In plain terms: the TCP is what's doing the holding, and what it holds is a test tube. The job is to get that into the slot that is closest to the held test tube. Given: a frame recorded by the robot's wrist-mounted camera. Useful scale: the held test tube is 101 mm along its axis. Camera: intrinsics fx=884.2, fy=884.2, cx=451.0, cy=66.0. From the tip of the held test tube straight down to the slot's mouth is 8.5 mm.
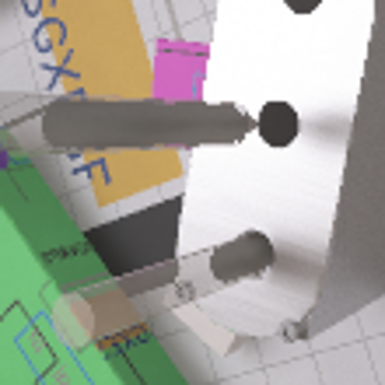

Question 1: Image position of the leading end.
(252, 124)

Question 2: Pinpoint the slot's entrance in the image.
(277, 123)

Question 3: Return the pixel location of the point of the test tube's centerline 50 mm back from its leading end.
(89, 124)

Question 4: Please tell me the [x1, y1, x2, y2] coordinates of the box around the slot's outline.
[256, 98, 299, 148]

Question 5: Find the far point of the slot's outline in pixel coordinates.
(256, 126)

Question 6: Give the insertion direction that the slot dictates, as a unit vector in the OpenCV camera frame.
[0.35, -0.01, 0.94]

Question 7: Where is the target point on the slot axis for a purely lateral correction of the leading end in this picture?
(256, 126)

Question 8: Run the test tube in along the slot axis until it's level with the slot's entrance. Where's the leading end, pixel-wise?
(273, 121)

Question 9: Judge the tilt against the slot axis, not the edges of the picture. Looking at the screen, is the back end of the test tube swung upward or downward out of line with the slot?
upward

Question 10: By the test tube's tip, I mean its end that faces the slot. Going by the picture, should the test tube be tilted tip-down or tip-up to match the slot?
tip-up
